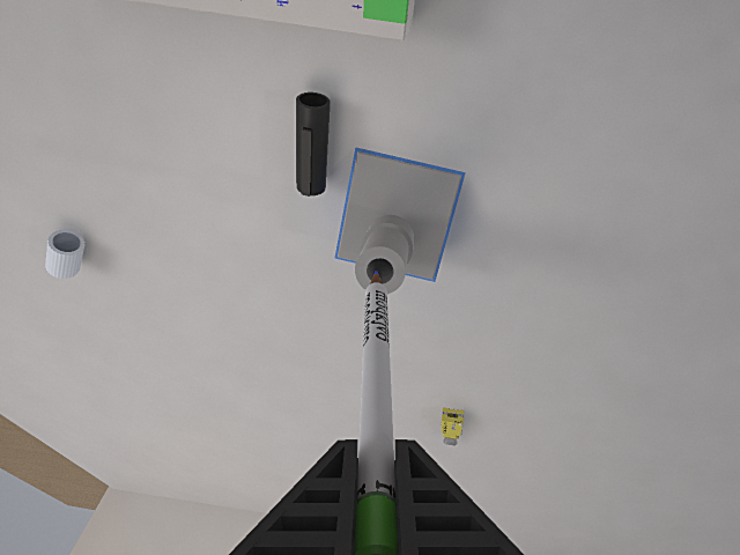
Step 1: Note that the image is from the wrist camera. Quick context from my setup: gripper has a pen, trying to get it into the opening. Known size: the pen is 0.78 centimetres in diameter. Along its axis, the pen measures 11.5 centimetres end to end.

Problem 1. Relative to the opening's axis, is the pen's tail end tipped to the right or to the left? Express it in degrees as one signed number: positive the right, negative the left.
8
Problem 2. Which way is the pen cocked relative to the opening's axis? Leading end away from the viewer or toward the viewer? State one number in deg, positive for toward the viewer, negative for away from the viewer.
6
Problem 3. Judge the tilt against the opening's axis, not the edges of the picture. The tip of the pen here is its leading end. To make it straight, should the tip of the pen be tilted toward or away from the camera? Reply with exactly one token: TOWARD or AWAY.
AWAY
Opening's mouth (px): (380, 271)
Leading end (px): (376, 271)
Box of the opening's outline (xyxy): [366, 258, 393, 283]
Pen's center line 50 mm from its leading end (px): (376, 345)
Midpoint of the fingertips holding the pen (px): (376, 466)
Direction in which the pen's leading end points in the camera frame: [0.00, -0.46, 0.89]
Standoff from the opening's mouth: 4.0 mm
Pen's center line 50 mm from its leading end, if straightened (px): (358, 325)
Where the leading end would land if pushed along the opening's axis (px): (377, 268)
